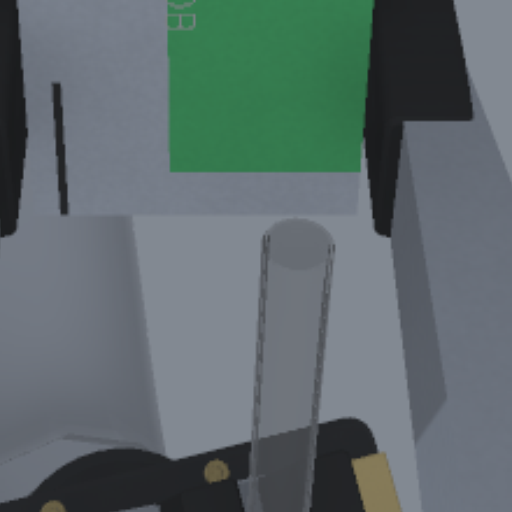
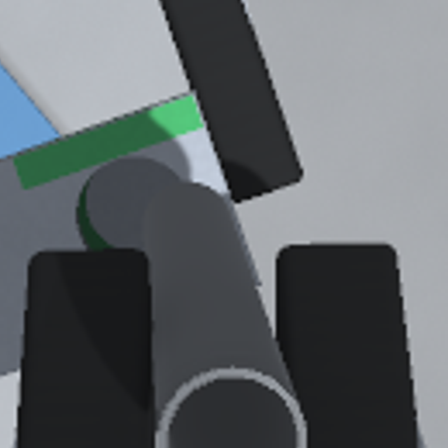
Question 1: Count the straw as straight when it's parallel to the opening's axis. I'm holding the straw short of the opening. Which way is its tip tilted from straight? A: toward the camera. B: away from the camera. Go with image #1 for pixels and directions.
A
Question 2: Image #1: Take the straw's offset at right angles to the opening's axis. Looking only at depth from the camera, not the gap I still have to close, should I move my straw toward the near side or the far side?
Toward the near side.
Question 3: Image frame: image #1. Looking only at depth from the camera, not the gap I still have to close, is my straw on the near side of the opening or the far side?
It's on the far side.
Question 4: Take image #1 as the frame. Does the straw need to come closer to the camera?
Yes.
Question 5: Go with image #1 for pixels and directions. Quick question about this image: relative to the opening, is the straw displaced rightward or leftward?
It's displaced rightward.
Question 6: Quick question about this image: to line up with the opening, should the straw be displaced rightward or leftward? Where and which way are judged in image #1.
It should be displaced leftward.
